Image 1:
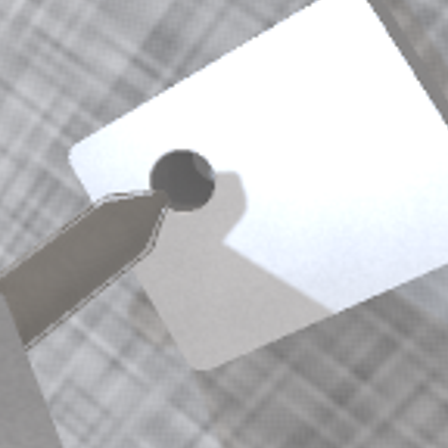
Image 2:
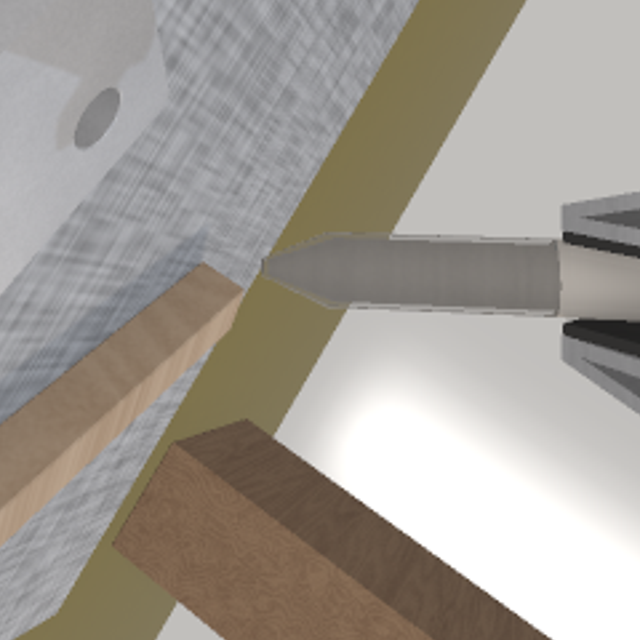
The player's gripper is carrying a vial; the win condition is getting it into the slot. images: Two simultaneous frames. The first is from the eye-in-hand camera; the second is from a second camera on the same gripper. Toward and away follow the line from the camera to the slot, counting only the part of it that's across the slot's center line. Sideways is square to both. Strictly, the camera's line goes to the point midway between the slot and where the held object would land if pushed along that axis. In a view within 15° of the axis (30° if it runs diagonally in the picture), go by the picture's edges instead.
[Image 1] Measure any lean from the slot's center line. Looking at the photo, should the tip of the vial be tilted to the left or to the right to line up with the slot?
To the left.
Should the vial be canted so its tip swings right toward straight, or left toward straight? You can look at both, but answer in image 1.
Left
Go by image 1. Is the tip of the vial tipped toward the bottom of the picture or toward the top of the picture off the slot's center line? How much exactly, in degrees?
21 degrees up
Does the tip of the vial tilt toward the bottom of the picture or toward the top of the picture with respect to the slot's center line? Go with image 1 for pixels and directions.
Up
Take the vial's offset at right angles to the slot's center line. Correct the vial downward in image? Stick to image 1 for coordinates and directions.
Yes
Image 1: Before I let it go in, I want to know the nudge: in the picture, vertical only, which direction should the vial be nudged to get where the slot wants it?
Down
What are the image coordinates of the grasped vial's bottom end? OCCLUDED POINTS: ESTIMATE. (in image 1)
[162, 196]
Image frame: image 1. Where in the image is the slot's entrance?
[182, 181]
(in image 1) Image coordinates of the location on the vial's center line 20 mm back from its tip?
[72, 266]
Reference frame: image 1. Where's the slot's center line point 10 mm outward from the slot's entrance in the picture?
[168, 190]
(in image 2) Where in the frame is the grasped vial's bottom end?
[262, 266]
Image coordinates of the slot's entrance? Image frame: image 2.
[99, 119]
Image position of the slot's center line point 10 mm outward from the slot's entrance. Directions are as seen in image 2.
[151, 152]
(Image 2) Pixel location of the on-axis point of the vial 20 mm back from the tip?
[414, 272]
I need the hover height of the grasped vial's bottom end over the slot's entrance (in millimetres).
33.2
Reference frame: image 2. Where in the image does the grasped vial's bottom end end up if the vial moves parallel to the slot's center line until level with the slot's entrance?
[75, 145]
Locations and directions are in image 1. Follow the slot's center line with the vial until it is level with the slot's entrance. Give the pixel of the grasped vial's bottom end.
[210, 165]
